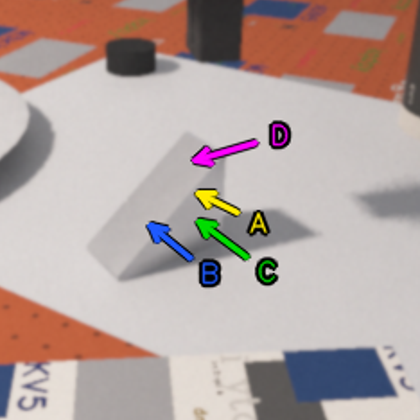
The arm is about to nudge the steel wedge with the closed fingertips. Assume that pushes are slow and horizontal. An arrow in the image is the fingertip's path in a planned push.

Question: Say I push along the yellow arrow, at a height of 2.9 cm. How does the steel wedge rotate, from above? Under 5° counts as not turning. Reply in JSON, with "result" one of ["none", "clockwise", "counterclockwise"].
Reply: {"result": "counterclockwise"}
